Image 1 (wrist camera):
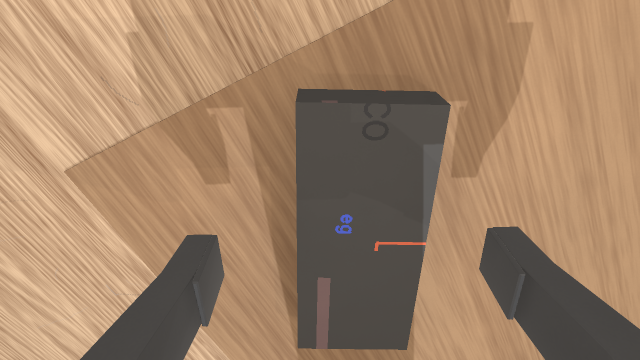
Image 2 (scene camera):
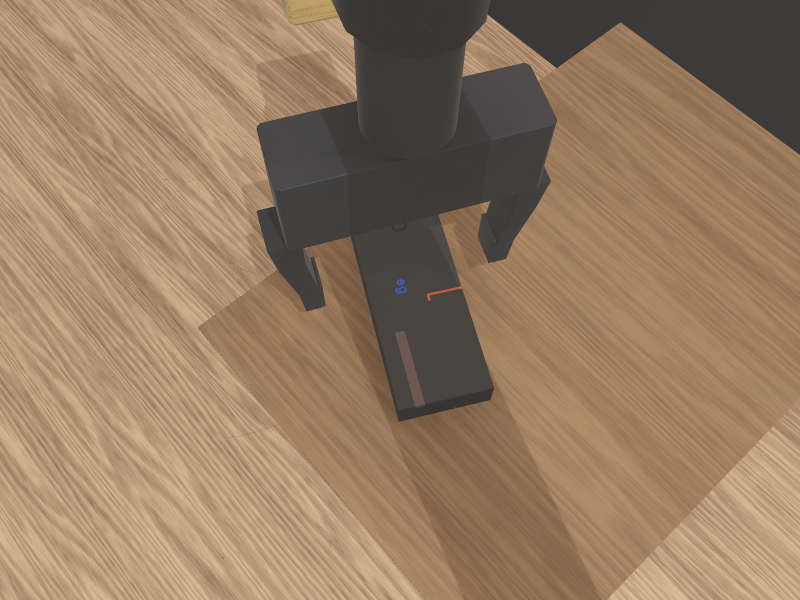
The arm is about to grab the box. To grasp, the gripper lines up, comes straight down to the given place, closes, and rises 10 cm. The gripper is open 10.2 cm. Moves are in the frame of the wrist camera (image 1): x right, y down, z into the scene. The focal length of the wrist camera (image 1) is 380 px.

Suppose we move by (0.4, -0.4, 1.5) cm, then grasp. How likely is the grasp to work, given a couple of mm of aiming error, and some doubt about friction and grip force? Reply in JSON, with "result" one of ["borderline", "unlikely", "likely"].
{"result": "unlikely"}
